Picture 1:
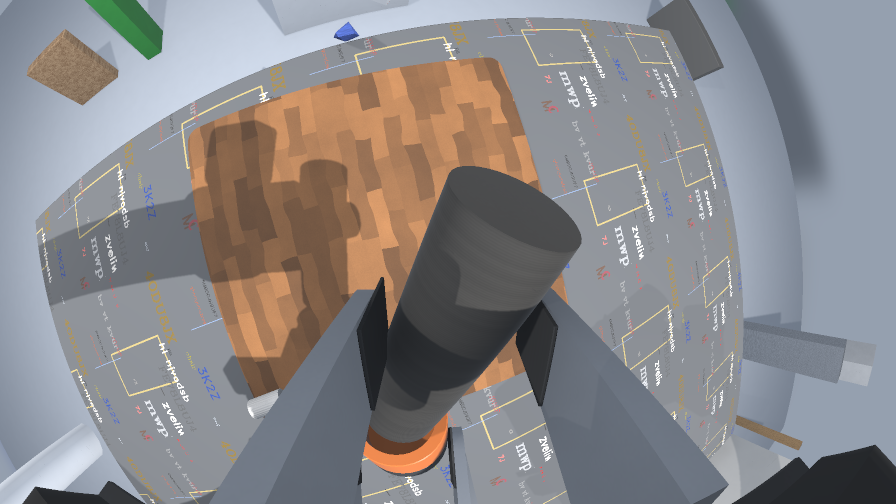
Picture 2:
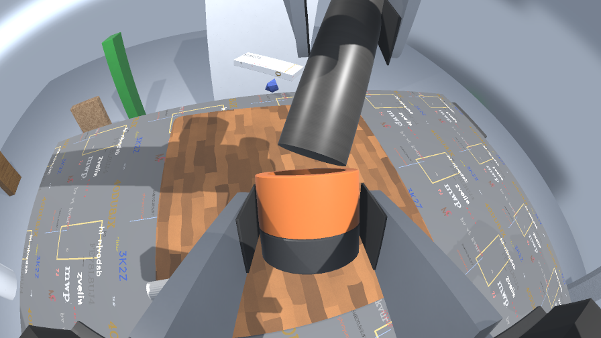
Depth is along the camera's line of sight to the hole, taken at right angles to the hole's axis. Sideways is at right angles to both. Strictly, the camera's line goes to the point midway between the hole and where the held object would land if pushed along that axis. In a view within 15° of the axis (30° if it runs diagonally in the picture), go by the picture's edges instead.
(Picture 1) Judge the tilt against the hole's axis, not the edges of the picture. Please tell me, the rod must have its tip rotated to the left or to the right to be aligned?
To the right.

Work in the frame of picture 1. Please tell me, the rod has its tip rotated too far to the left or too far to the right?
Too far to the left.

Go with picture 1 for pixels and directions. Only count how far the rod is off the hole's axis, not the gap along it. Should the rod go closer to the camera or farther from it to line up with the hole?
Closer

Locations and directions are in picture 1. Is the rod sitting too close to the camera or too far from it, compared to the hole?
Too far

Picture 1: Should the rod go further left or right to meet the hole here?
left

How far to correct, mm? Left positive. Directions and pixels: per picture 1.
3.2 mm
